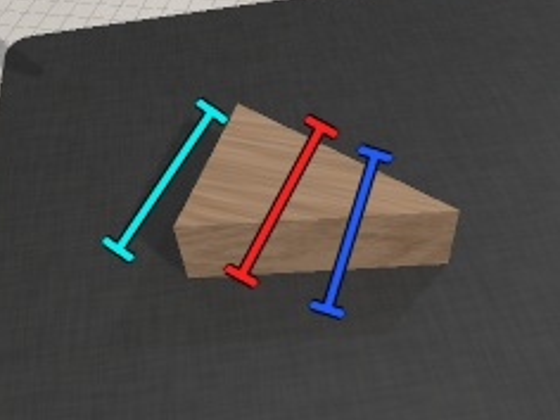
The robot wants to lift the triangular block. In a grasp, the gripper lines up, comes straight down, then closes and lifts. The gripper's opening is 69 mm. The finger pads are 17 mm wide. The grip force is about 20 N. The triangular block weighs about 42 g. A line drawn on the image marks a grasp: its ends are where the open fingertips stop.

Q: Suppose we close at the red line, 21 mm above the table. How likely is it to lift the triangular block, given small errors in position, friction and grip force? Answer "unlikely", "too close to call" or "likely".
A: likely
